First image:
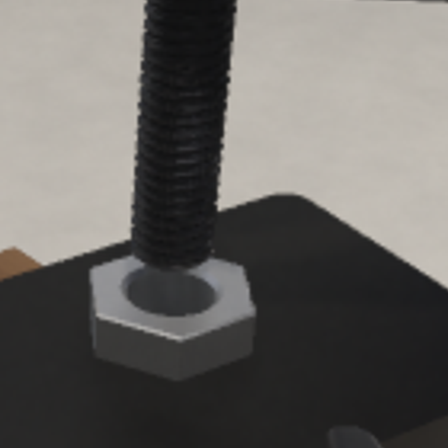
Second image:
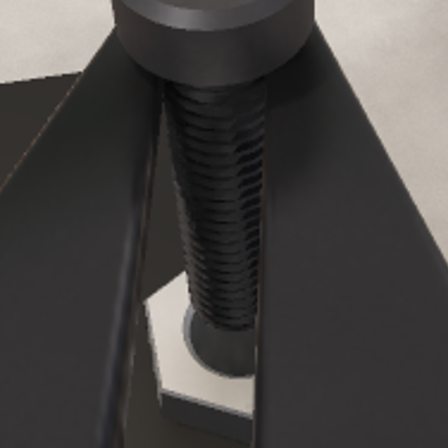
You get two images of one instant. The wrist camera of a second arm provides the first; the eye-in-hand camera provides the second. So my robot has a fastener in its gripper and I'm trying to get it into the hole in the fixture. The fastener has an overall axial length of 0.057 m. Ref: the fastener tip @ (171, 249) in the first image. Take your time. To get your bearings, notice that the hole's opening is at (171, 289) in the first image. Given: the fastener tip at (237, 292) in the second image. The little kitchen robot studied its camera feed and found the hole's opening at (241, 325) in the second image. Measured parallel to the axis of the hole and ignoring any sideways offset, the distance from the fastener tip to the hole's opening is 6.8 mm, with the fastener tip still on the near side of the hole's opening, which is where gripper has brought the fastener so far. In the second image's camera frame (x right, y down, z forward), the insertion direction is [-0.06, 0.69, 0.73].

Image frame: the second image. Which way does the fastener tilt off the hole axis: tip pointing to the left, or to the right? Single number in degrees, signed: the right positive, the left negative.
2.3

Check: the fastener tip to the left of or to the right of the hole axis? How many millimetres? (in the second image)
0 mm

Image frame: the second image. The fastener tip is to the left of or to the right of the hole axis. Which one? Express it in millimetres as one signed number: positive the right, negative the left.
0

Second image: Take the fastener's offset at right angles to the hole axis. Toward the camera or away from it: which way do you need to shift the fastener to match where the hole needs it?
Toward

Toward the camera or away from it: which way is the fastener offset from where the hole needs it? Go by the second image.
Away
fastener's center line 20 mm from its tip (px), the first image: (181, 121)
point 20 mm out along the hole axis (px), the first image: (179, 162)
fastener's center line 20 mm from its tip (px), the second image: (229, 194)
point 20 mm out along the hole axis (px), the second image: (241, 235)
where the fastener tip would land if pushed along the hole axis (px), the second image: (237, 320)
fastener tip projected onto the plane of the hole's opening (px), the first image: (168, 291)
